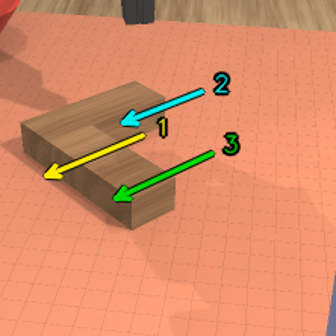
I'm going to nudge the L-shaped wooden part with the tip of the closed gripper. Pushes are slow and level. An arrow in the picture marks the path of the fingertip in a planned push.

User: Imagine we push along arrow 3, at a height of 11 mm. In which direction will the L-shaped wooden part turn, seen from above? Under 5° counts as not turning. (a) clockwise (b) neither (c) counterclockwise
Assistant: a

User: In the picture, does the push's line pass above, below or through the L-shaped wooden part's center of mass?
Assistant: Below it

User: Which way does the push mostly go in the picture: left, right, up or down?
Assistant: left

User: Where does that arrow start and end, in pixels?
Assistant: From (211, 153) to (116, 198)
